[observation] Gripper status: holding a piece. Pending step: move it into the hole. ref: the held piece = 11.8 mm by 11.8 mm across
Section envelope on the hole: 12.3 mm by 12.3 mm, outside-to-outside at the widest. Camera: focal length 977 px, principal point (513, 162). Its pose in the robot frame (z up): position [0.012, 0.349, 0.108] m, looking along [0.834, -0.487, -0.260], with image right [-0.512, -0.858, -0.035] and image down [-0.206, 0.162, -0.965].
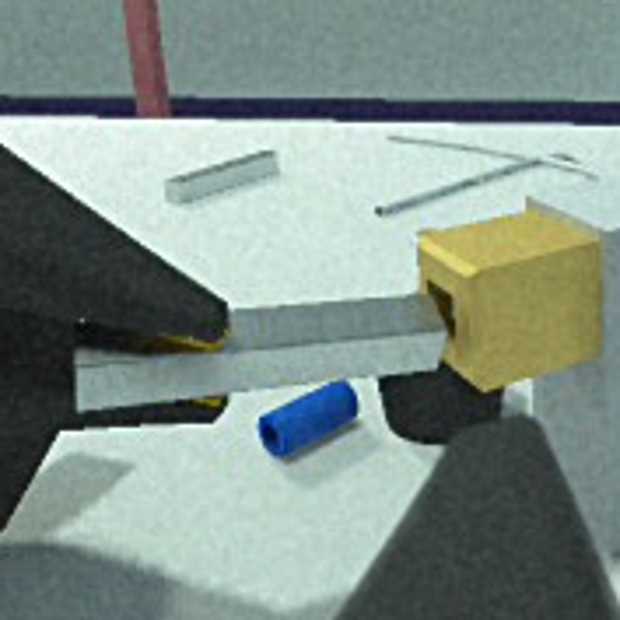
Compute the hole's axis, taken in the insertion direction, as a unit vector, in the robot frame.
[0.00, -1.00, 0.00]
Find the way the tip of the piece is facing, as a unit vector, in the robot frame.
[-0.10, -0.99, -0.12]
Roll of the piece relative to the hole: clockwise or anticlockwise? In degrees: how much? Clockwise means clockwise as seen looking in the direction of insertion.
Hard to tell from this view: probably between 34° clockwise and 5° clockwise. I'd look again from closer, or from another side.
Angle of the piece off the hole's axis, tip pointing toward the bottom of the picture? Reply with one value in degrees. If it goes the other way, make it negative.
9
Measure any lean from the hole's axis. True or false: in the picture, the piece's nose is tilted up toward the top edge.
False
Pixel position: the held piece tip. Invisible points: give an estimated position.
(432, 331)
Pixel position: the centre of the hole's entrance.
(440, 314)
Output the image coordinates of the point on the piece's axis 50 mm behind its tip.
(181, 356)
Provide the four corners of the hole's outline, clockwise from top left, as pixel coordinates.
(426, 278), (452, 296), (455, 352), (429, 331)
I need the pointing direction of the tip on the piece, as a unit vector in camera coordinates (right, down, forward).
[0.90, -0.02, 0.43]
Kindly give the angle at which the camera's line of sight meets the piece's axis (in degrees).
70°
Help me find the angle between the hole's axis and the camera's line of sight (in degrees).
67°
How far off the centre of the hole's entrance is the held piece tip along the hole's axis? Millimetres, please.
2 mm
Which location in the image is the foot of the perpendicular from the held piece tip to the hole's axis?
(430, 317)
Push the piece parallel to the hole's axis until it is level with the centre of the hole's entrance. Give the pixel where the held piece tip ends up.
(442, 328)
